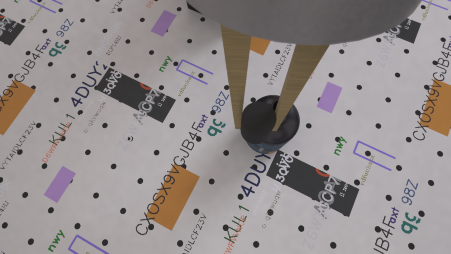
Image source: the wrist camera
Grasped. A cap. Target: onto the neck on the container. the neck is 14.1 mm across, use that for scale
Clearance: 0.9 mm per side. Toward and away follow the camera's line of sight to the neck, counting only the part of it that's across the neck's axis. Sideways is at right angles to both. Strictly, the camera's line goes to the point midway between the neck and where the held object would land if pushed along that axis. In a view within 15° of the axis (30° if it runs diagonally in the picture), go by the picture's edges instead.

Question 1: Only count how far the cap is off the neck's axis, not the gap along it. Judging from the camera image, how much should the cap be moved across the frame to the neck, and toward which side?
8.3 mm toward the right
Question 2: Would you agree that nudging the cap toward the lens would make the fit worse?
Yes
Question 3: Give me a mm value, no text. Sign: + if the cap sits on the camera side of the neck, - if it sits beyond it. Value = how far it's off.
25.1
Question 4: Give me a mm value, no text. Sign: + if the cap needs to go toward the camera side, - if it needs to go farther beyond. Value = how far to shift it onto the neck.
-25.1
